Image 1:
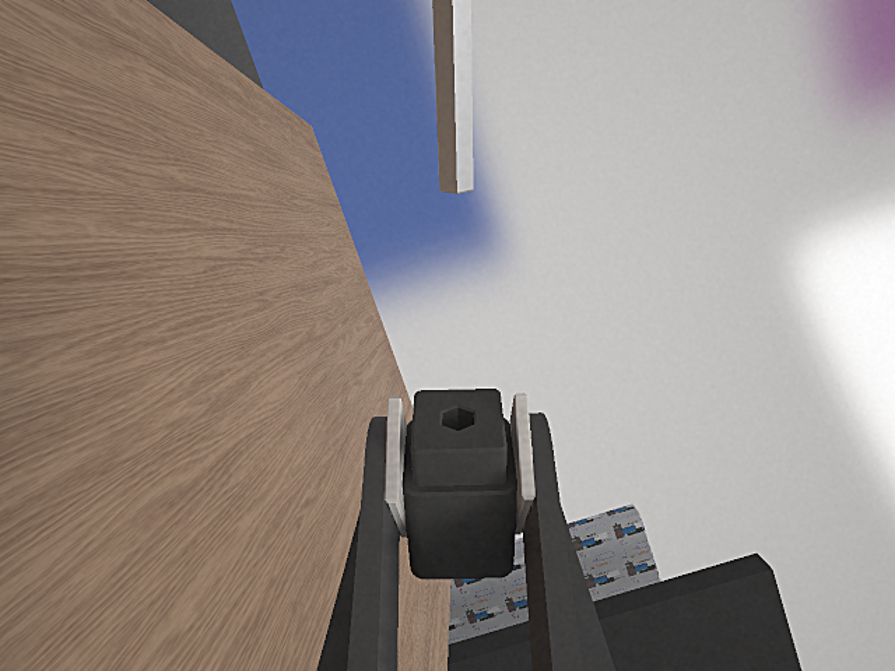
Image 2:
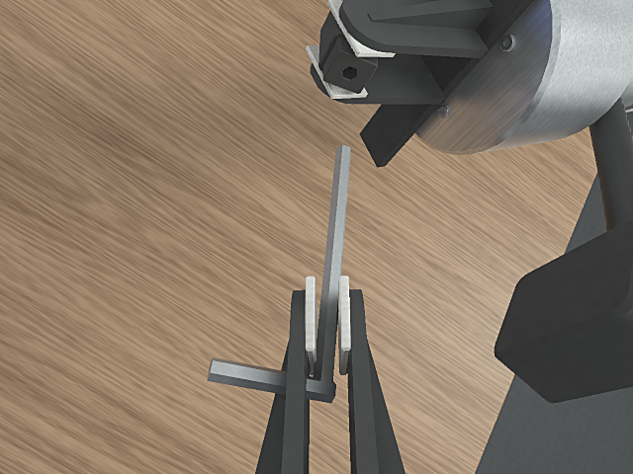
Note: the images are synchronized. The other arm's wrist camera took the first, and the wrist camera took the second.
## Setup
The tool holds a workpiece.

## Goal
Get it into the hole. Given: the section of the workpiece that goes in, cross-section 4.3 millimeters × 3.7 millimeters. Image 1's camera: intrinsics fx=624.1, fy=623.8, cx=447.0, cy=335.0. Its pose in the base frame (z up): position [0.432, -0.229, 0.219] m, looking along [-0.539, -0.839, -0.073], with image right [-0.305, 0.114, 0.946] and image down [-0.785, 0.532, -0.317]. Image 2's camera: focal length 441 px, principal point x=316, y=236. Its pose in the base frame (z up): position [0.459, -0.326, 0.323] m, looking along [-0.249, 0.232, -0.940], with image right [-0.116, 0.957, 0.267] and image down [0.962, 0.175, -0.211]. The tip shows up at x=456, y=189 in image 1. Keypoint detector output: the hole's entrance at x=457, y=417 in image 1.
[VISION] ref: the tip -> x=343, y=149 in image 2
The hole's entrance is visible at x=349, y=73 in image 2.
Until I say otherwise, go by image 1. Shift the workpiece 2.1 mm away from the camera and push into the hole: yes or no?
No. That move goes the wrong way. Swing the workpiece's rear end 3.8° toward the camera, pivoting on its tip. Roll it 2.6° clockwise, as seen from its rear end. Move the workpiece 2.1 mm toward the camera. Then push it straight in.
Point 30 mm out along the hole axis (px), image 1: x=452, y=206
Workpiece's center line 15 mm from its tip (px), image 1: x=452, y=41
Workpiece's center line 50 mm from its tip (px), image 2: x=327, y=330
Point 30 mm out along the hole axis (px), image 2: x=349, y=149
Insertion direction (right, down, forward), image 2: [0.04, -0.87, 0.50]
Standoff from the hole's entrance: 31.2 mm
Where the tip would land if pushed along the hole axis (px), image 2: x=344, y=70
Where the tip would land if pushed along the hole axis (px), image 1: x=461, y=407
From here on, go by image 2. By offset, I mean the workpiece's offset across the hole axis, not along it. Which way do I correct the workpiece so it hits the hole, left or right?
right
